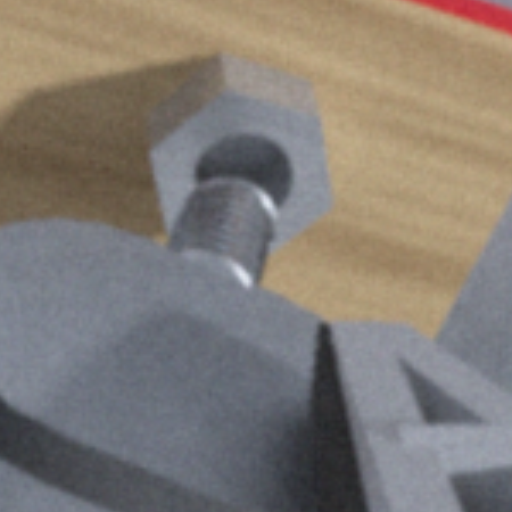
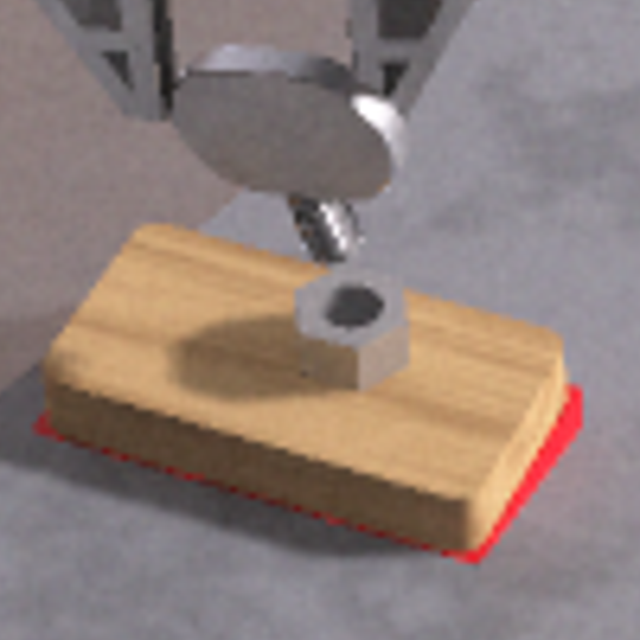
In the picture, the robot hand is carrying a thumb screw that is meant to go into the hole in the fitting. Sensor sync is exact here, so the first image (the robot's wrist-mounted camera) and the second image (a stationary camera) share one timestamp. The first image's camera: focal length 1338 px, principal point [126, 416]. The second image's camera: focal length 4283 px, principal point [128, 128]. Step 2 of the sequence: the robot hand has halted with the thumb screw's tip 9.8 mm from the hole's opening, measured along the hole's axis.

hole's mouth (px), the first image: [242, 180]
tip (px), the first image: [229, 218]
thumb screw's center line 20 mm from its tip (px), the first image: [178, 360]
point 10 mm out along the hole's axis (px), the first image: [251, 235]
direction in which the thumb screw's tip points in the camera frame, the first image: [0.24, -0.61, 0.76]
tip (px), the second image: [335, 245]
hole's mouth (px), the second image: [350, 306]
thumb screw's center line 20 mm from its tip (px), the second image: [292, 139]
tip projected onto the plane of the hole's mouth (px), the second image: [338, 298]
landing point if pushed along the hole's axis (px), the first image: [222, 164]
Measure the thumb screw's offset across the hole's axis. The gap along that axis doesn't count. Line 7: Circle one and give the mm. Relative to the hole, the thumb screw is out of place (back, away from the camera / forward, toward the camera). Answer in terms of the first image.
Forward, toward the camera, 1.8 mm
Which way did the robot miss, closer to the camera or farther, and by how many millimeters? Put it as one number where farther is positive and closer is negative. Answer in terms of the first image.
-1.8 mm
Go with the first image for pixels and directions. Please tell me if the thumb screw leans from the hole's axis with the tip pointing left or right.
right
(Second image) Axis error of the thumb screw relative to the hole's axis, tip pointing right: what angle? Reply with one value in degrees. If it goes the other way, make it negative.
14
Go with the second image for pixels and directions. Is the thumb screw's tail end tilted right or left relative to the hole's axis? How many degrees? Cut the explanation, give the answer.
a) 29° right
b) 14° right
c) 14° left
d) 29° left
c
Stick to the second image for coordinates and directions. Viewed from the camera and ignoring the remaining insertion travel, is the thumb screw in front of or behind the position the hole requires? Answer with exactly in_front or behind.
behind
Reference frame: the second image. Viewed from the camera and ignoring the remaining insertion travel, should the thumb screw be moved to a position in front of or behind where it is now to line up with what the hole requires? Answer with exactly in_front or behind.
in_front
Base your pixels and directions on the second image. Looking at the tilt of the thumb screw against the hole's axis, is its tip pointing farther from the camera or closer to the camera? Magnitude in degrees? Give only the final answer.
0°
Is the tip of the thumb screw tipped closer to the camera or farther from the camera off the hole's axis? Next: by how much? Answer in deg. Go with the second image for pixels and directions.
0°
